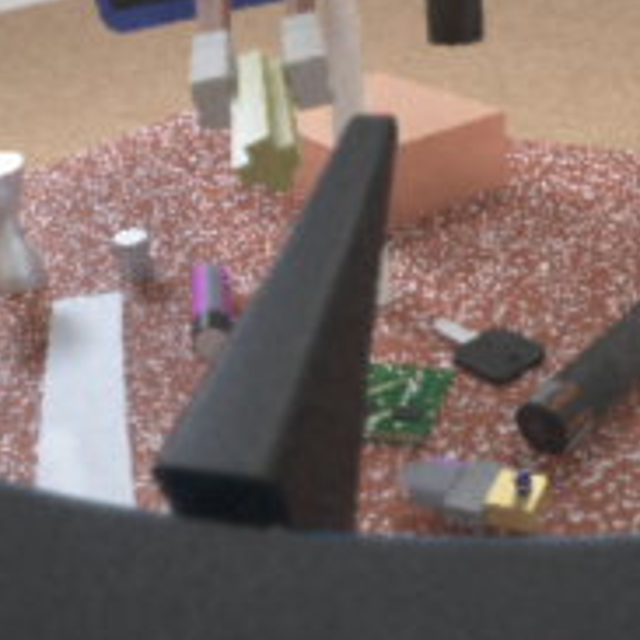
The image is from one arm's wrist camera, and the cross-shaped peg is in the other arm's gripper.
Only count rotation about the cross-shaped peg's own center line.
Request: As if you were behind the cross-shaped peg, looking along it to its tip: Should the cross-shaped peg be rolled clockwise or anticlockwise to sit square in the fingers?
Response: Anticlockwise
